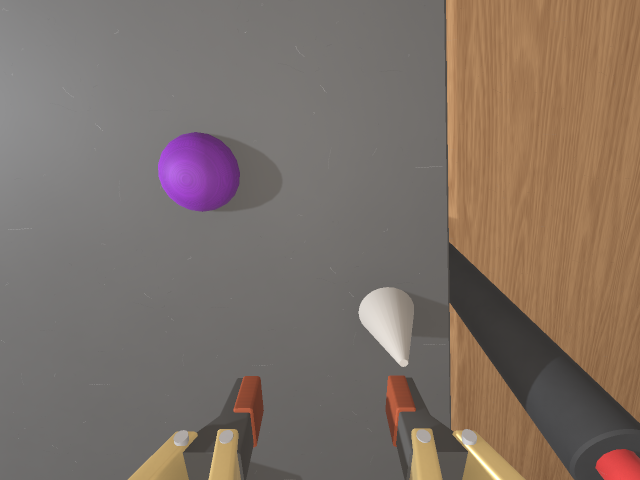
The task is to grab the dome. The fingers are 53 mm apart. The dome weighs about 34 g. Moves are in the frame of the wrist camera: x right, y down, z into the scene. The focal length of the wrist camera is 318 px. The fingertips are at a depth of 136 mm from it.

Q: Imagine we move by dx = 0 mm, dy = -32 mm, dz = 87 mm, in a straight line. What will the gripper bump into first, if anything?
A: Nothing
